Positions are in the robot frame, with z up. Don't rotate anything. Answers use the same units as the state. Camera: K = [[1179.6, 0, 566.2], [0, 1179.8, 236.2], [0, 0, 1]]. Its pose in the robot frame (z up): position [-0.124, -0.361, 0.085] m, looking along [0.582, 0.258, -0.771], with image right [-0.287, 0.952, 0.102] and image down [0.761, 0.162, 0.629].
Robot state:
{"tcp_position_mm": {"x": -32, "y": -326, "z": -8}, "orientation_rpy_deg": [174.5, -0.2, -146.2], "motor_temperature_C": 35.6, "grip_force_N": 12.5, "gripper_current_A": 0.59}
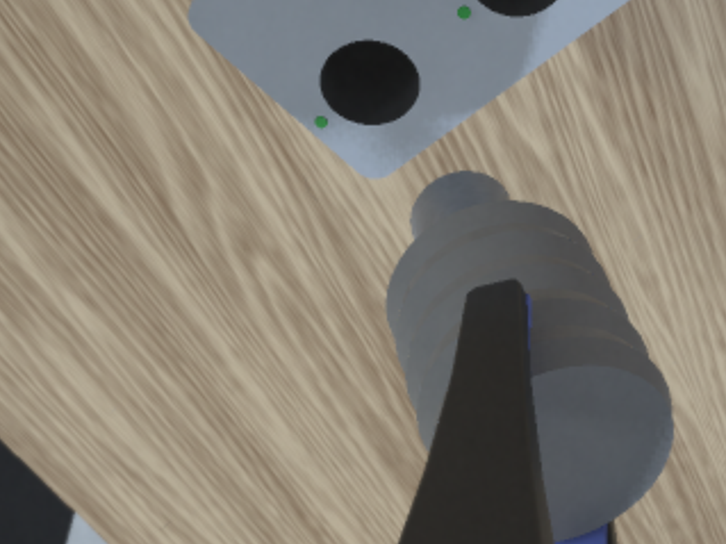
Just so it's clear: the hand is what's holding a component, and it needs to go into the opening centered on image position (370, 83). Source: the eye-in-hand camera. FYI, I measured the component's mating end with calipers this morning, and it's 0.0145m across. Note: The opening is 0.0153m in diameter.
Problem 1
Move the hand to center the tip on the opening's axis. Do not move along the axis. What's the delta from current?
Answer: {"x": -2, "y": -14, "z": 0}
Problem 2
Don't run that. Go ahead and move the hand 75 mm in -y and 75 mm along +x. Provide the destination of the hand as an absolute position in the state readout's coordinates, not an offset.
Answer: {"x": 43, "y": -401, "z": -8}
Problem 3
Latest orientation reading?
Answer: [174.5, -0.2, -146.2]
